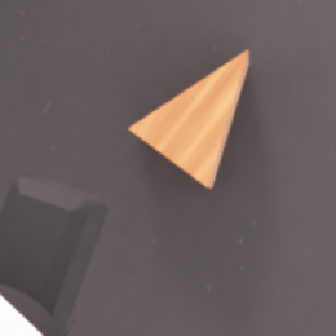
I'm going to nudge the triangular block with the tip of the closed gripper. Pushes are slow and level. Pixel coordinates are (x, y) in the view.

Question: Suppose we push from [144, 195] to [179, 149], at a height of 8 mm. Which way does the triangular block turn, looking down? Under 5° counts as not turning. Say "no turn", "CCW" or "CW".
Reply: no turn
